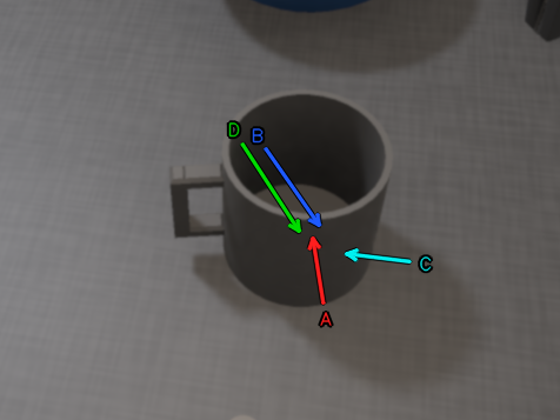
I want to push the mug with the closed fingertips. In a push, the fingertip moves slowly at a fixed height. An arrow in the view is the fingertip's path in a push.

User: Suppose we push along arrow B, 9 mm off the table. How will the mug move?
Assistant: It slides, and turns clockwise by about 20° (seen from above).
